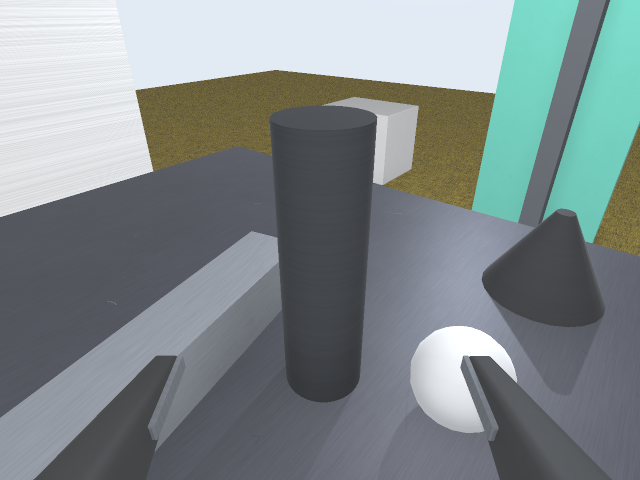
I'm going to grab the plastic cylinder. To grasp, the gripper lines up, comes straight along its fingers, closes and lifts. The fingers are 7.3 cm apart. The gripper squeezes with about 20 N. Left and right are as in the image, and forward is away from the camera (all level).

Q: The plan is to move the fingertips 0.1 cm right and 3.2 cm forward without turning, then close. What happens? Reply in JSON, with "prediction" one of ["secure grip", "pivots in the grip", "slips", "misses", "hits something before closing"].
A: {"prediction": "slips"}

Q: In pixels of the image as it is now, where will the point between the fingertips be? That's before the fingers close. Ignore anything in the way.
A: [324, 287]

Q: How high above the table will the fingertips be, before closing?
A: 5.3 cm

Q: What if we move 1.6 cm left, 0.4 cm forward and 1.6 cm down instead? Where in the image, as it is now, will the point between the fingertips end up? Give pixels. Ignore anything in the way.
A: [266, 390]

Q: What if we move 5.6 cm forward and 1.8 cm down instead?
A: [322, 287]

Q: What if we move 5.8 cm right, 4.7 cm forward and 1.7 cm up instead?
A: [489, 221]

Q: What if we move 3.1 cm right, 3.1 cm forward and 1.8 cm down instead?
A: [409, 330]

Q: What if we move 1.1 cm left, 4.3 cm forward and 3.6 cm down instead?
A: [294, 344]

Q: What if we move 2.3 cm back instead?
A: [323, 442]
